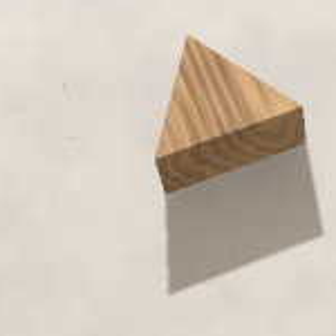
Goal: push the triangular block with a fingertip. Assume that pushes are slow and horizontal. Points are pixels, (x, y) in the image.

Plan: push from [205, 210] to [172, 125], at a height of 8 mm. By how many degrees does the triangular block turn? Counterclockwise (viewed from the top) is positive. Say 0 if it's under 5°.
-50

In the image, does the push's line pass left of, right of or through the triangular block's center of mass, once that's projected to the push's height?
Left of it

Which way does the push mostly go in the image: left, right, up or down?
up
